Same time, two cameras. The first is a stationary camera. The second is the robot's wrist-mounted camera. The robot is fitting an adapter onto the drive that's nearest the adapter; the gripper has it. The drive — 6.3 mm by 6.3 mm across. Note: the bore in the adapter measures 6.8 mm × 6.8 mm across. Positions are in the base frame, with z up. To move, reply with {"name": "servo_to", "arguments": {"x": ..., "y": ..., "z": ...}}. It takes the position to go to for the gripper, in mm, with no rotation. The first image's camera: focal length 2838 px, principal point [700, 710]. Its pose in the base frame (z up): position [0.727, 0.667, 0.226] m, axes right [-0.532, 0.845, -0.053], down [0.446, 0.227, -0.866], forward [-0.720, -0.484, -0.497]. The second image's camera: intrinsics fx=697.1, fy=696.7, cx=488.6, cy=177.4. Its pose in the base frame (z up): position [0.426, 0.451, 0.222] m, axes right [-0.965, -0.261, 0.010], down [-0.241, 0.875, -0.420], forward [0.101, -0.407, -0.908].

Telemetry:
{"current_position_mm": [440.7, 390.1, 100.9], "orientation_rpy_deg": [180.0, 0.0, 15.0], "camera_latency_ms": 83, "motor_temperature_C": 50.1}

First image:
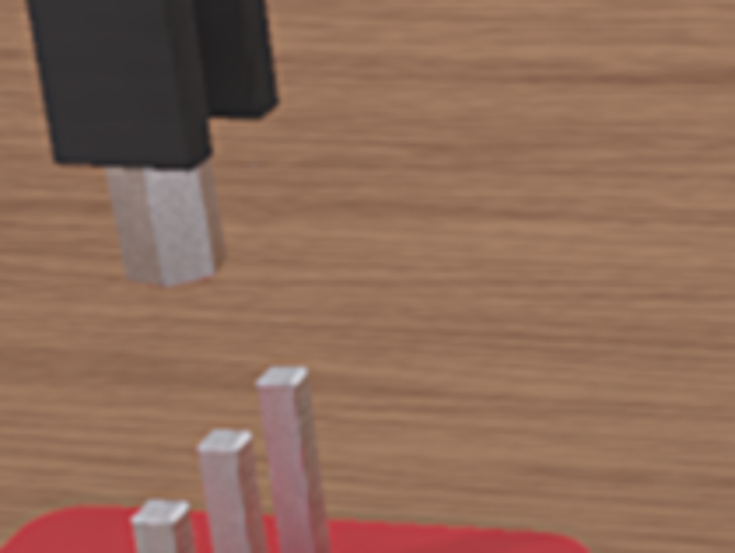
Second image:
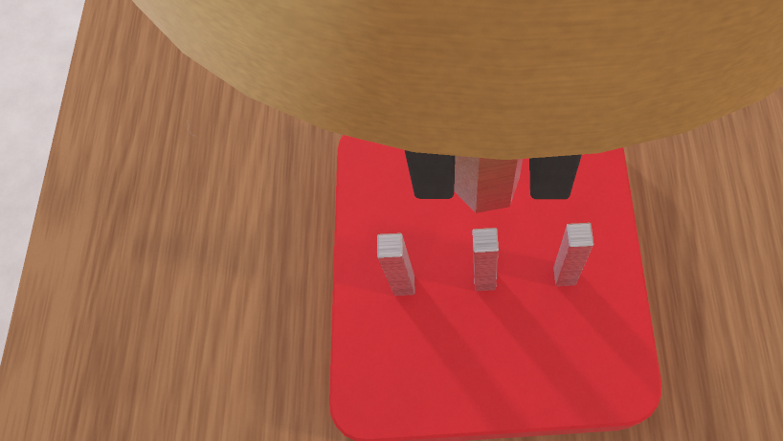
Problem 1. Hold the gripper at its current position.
{"name": "servo_to", "arguments": {"x": 440.7, "y": 390.1, "z": 100.9}}
